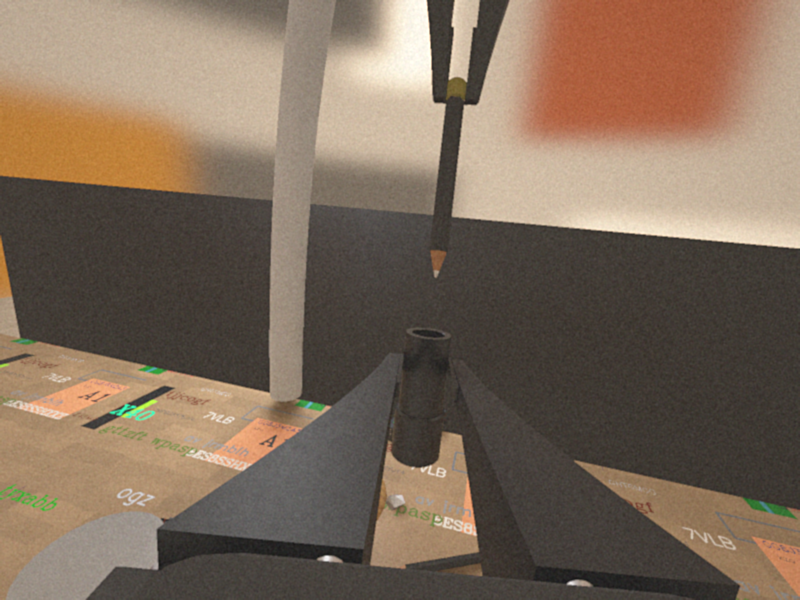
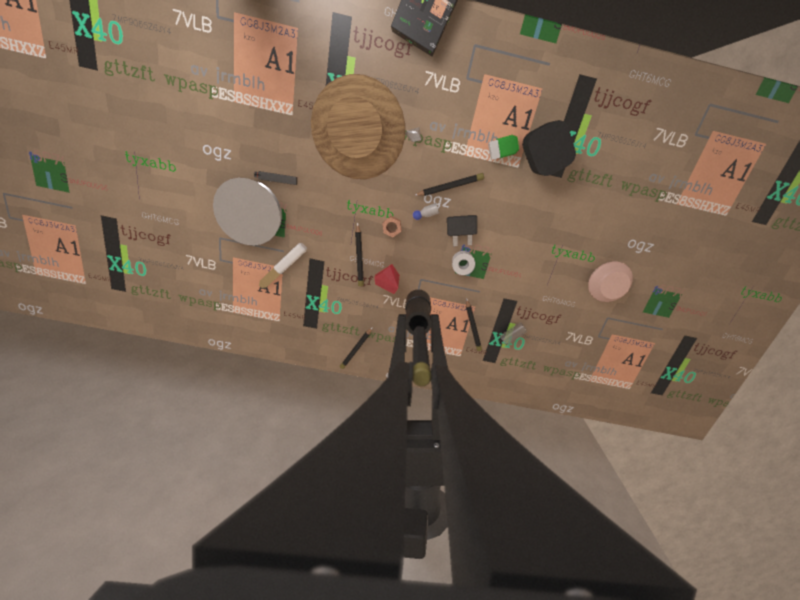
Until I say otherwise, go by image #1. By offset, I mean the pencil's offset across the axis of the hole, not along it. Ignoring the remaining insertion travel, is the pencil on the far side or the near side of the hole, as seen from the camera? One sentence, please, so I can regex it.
It is on the far side.
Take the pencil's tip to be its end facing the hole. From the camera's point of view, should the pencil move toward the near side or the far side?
Toward the near side.
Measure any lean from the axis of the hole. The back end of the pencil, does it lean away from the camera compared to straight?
Yes
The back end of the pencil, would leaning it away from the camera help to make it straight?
No
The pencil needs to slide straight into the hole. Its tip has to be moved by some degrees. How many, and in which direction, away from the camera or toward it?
8.1 degrees, away from the camera.
